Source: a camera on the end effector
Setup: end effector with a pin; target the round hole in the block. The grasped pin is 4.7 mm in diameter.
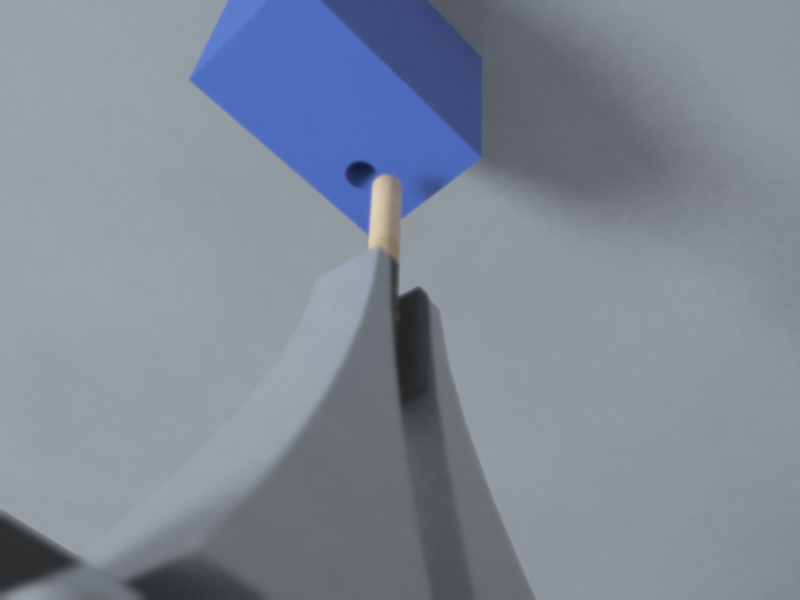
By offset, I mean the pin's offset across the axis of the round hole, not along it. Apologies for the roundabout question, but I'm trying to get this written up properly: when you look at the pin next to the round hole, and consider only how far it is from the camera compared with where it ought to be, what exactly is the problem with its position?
It's too close to the camera
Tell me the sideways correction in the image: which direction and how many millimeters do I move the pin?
Left, 4.5 mm
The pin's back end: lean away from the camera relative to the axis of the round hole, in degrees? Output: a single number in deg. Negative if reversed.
3
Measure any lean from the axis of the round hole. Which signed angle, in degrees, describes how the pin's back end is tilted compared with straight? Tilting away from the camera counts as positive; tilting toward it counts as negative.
+3°
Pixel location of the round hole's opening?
(361,174)
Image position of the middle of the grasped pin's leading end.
(387,185)
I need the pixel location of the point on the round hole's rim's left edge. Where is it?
(345,172)
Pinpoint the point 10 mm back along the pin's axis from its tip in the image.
(385,223)
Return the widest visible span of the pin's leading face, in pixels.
23
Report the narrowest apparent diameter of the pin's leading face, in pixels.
19
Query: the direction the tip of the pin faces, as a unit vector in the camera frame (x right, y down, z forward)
[0.01, -0.68, 0.73]
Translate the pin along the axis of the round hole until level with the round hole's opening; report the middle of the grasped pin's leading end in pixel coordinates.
(389,169)
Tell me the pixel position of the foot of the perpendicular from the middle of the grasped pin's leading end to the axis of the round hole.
(358,190)
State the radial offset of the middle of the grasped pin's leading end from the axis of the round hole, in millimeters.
4.9
